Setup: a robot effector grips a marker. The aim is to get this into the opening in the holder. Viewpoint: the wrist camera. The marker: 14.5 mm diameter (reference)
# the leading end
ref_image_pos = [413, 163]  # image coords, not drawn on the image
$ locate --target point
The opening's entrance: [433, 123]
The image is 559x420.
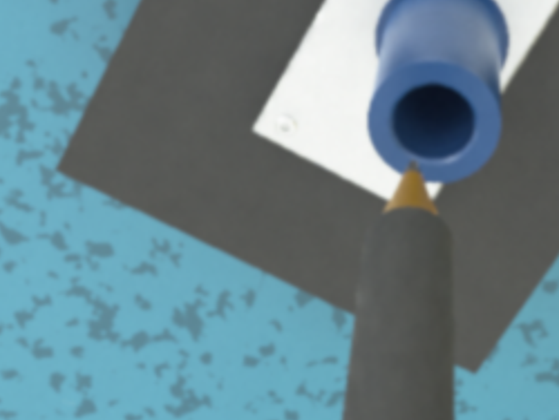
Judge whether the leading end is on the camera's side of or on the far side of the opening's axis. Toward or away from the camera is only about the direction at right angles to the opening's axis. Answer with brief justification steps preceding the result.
Leading end at [413, 163], opening at [433, 123]
Gap along the axis ≈ 1.7 mm
Pushed straight in, it lands at [413, 159]
Its miss has a component of 37.5 px away from the camera
Scale that way ≈ 4.95 px/mm
Offset = 37.5 / 4.95 = 7.6 mm
Answer: far side
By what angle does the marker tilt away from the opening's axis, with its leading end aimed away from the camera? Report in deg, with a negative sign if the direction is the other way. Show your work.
Leading end at [413, 163]
50 mm back along its center line: [405, 302]
If it were straight, that would be at [394, 309]
The difference has a component of 8.2 px towards the camera
At about 5.72 px/mm, that's 8.2 / 5.72 = 1.4 mm
Its back end leans asin(1.4 / 50) = 2° that way, so its leading end points away from the camera
Answer: 2
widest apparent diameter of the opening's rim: 84 px
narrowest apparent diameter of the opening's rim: 76 px
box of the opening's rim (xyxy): [392, 85, 475, 161]
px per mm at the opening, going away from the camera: 5.0
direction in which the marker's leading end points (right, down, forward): [-0.05, -0.41, 0.91]
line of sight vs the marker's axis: 24°
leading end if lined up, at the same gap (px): [433, 127]
